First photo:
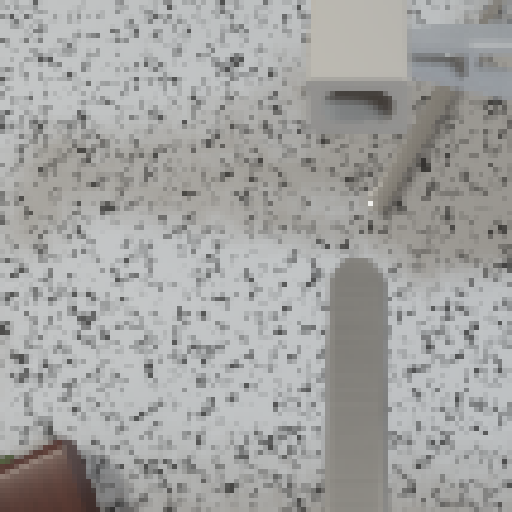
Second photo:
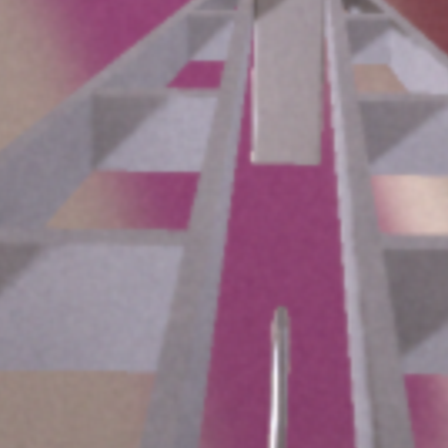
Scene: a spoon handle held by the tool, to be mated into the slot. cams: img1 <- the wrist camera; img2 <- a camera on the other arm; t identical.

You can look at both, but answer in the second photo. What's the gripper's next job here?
It's lined up and straight, so guide it straight in.
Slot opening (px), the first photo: (358, 107)
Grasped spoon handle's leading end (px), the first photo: (357, 263)
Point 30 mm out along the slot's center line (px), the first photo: (357, 221)
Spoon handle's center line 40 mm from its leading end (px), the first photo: (355, 460)
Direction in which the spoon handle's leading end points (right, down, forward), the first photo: [-0.01, -0.81, 0.58]
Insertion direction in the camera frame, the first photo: [-0.01, -0.81, 0.58]
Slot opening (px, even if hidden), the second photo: (286, 134)
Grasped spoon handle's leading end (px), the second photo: (281, 316)
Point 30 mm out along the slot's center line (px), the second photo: (282, 273)
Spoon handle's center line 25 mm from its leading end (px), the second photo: (278, 423)
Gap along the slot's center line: 39.9 mm
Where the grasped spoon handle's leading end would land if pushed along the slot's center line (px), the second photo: (286, 134)
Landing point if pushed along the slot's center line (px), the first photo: (358, 107)
